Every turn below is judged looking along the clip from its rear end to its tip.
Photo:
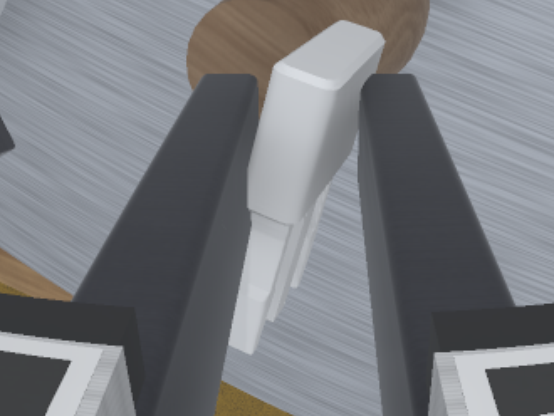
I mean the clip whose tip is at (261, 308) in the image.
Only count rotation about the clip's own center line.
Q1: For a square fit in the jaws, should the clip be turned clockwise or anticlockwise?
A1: Anticlockwise
